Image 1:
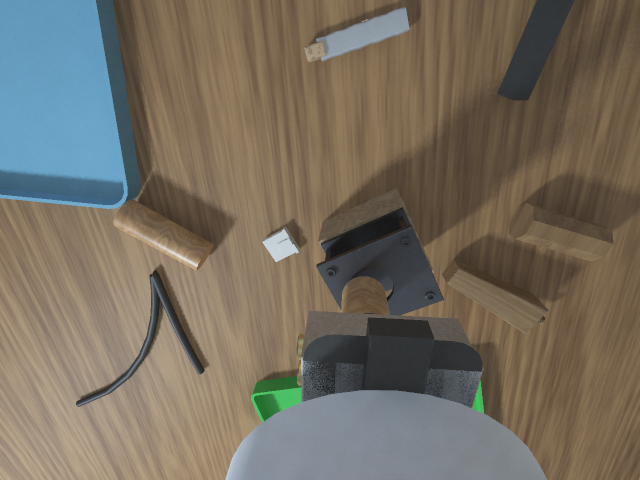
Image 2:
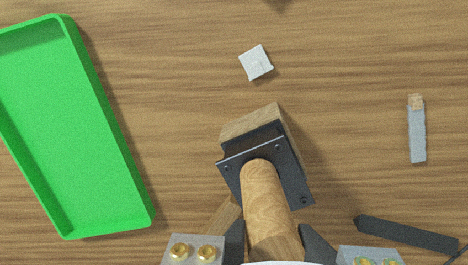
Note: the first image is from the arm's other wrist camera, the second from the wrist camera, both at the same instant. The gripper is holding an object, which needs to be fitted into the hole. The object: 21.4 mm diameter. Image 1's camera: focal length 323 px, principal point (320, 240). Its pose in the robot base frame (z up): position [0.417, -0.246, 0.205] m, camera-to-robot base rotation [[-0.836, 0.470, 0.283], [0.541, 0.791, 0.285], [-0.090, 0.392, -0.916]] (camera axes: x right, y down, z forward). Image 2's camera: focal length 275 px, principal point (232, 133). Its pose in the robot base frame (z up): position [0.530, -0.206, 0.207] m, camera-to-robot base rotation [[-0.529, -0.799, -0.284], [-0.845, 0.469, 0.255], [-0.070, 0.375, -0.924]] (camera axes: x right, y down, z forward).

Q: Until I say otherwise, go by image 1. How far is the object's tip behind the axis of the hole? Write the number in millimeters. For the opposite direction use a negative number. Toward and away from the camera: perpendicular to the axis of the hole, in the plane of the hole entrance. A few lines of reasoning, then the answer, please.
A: Image 1: tip at (363, 296), hole at (371, 288)
Image 2: tip at (258, 175), hole at (261, 178)
Let g be the gap along the axis, d the offset away from image 1's camera, and s the offset to the right in image 1
s ≈ -4.4 mm
In image 1 it looks 3.4 mm out along the axis: 0.53 g + 0.85 d + 0.02 s = 3.4
In image 2 it looks -1.9 mm across the axis (right is positive): -1.0 d + 0.03 s = -1.9
Solving: g = 3.7 mm, d = 1.8 mm
So: 1.8
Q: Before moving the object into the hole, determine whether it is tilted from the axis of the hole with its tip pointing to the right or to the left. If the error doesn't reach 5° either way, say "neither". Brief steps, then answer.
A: Tip at (363, 296)
10 mm back along its center line: (364, 306)
If it were straight, that would be at (364, 307)
The difference has a component of 0.2 px to the right
At about 2.16 px/mm, that's 0.2 / 2.16 = 0.1 mm
Its tail end leans asin(0.1 / 10) = 1° that way, so its tip points to the left
So: neither
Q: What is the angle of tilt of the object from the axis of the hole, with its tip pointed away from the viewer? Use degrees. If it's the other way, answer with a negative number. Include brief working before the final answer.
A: If it were straight, the object would be seen about 33° from end-on
It's seen about 27° from end-on
Its tail end leans 33 - 27 = 6° toward the viewer, so its tip points away from the viewer
So: 6
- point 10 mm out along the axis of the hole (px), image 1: (373, 299)
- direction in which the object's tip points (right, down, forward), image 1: [0.09, -0.30, 0.95]
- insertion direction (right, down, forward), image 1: [0.09, -0.39, 0.92]
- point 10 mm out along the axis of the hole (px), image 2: (262, 187)
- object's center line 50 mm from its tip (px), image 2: (272, 238)
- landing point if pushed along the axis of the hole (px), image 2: (258, 172)
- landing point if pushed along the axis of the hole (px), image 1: (363, 292)
